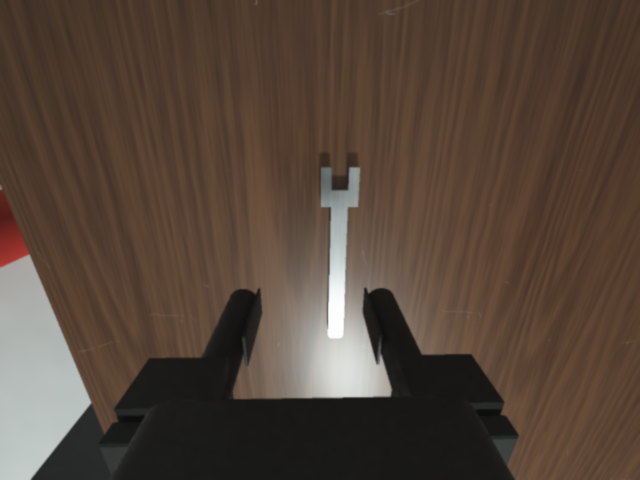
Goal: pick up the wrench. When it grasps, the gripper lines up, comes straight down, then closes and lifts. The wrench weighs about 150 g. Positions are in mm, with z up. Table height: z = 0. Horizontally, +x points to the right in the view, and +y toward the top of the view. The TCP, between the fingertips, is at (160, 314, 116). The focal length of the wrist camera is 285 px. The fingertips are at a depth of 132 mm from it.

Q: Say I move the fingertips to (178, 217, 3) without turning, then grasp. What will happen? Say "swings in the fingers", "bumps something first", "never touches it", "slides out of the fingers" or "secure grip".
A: secure grip

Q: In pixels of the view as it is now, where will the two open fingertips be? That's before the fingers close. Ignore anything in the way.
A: (307, 318) and (356, 318)
